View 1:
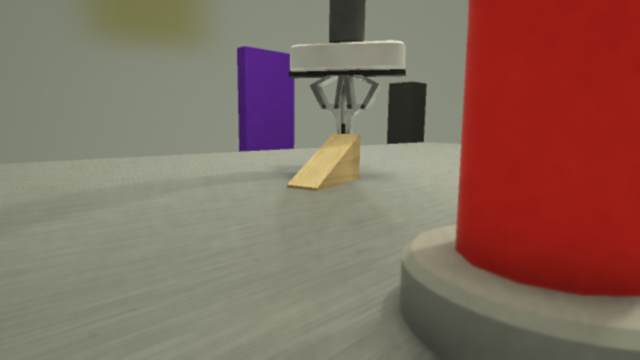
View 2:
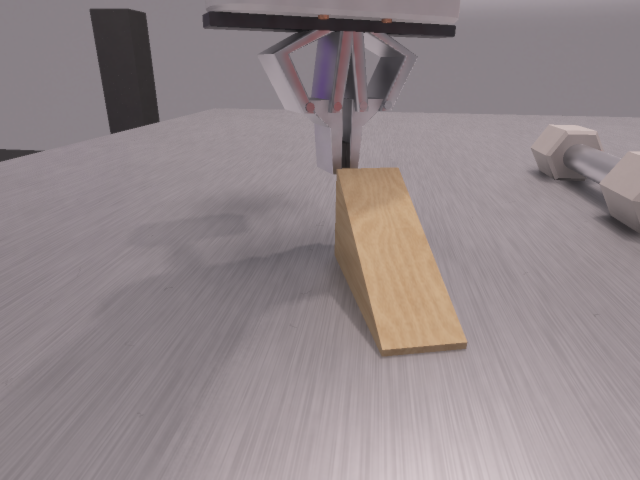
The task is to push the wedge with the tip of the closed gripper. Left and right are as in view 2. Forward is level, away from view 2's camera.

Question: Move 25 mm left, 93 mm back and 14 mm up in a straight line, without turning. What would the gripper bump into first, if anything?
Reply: The wedge
